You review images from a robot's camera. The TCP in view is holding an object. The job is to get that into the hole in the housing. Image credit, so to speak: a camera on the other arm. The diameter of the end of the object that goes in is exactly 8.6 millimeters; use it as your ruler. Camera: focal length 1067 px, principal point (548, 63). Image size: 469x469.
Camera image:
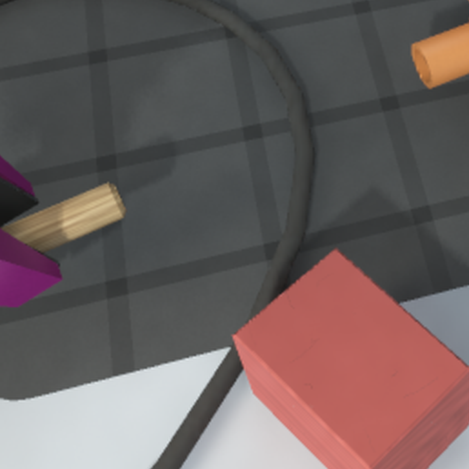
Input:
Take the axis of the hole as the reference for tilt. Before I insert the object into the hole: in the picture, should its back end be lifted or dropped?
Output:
Lifted

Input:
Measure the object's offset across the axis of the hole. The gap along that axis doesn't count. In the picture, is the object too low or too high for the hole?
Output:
It's too low in the picture.

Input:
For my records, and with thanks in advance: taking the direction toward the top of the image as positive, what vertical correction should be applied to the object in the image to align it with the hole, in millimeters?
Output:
+3.4 mm

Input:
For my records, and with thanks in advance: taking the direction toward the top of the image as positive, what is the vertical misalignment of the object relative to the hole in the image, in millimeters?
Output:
-3.4 mm

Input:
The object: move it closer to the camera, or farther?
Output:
Farther

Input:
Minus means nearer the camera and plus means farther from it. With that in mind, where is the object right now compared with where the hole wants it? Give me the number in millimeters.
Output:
-2.6 mm
